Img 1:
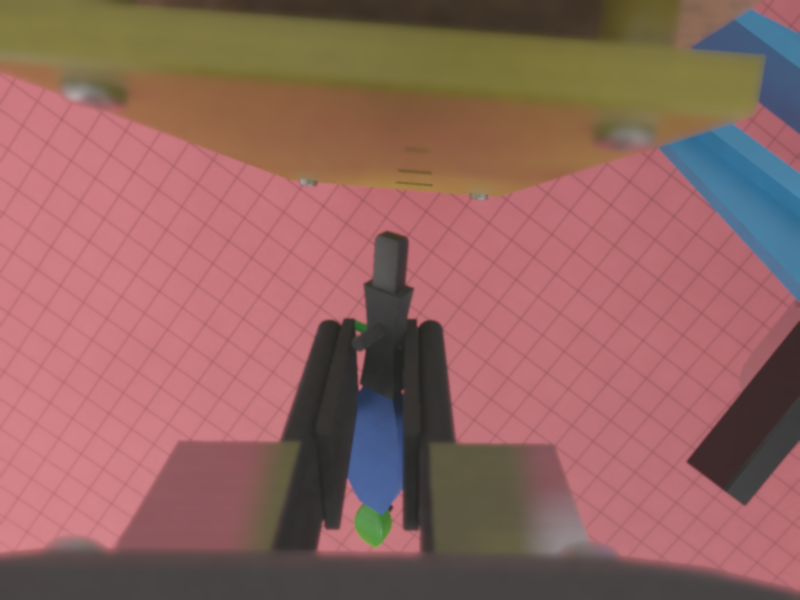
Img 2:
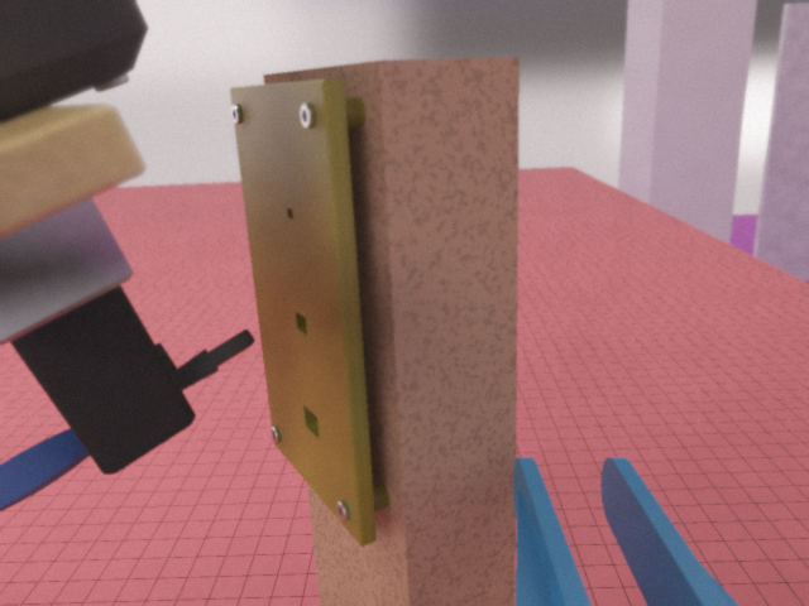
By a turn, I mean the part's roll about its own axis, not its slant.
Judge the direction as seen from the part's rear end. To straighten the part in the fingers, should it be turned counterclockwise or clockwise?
clockwise
